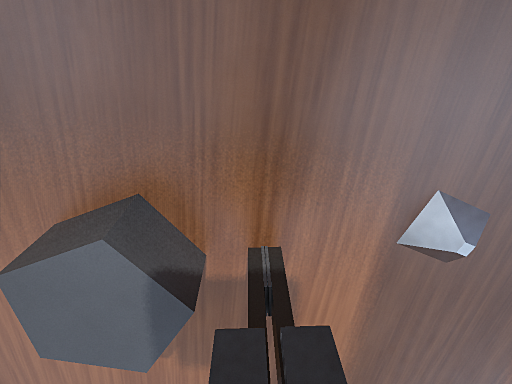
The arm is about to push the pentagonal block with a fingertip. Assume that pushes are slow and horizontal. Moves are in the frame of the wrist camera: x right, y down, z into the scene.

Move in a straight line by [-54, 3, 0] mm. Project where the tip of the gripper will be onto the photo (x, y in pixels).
[164, 265]

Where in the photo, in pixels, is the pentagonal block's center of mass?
[116, 284]

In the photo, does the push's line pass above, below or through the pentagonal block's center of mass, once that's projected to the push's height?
Through it

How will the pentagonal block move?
It slides along with almost no turn.

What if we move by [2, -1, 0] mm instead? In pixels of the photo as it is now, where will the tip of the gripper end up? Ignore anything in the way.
[268, 258]
